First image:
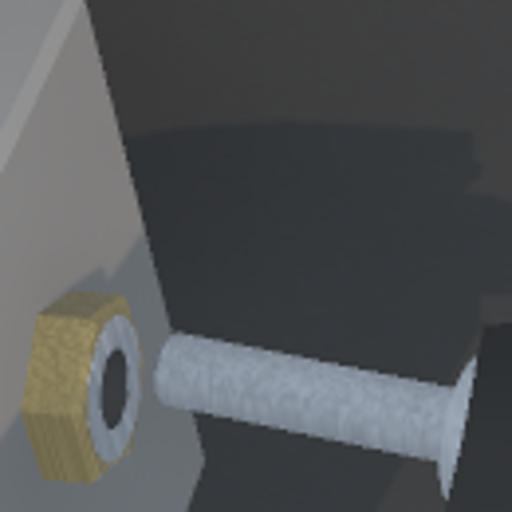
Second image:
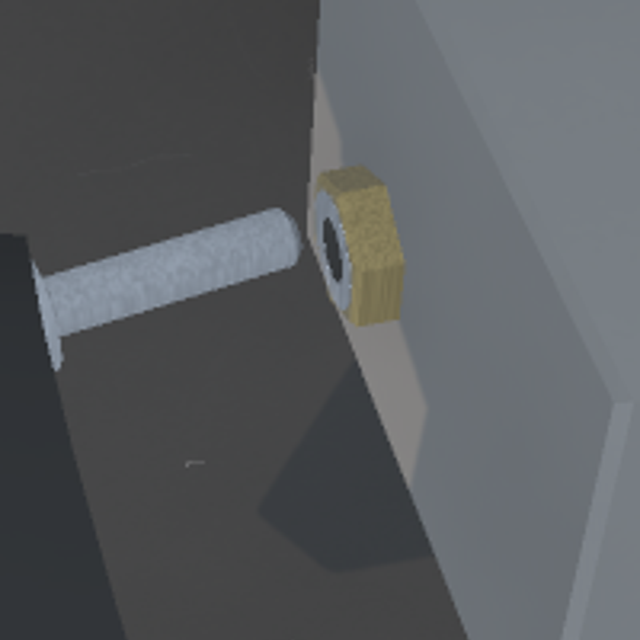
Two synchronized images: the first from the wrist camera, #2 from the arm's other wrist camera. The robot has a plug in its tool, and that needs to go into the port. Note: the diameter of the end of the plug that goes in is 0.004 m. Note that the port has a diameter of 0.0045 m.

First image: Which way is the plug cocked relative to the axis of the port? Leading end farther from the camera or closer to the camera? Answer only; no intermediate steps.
farther

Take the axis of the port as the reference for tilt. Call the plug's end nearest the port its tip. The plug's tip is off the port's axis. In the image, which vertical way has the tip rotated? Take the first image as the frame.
Up

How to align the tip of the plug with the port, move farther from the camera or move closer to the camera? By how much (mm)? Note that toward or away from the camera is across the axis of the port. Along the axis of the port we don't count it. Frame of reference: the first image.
closer, 1.4 mm

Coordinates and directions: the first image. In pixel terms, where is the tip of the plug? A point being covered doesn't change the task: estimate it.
[162, 366]

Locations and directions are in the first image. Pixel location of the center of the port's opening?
[114, 388]

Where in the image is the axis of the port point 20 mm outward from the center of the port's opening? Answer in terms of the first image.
[471, 415]

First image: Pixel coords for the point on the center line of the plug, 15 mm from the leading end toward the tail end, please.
[415, 418]

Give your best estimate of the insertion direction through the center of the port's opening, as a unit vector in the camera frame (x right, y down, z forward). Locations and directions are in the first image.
[-0.98, -0.07, 0.18]

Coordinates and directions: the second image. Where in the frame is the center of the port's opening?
[332, 250]

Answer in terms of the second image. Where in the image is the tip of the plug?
[292, 234]

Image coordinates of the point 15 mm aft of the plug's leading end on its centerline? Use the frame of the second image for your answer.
[82, 297]

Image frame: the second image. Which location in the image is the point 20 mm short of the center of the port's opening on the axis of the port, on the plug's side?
[36, 304]

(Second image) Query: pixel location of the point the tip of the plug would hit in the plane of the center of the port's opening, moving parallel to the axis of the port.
[324, 228]

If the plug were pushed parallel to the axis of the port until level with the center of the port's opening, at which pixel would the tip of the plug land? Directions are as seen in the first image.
[124, 363]
